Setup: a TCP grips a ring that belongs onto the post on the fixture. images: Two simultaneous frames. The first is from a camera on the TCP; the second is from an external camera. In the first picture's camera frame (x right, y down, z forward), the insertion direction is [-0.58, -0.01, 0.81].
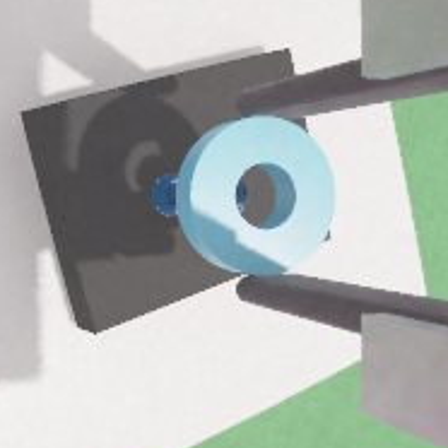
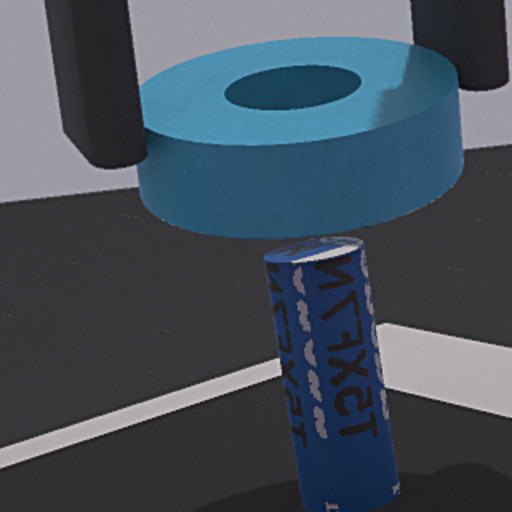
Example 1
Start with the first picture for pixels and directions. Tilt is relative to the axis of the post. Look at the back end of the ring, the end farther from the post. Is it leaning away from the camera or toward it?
Toward it
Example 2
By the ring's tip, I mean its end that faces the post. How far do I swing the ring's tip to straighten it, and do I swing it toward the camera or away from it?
11°, toward the camera
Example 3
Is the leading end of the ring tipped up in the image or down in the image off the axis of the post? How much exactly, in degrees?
0°
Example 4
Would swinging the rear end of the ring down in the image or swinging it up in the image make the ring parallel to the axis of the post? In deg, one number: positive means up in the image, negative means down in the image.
0
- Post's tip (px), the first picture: (228, 195)
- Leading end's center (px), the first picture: (247, 196)
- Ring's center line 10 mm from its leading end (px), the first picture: (265, 196)
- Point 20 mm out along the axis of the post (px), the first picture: (276, 196)
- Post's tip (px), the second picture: (313, 249)
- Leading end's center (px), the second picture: (302, 176)
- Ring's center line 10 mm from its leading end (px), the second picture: (293, 91)
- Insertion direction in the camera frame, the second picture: [0.14, 0.97, 0.19]
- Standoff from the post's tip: 8.3 mm
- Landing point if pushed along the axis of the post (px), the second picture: (313, 249)
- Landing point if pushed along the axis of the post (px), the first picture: (228, 195)
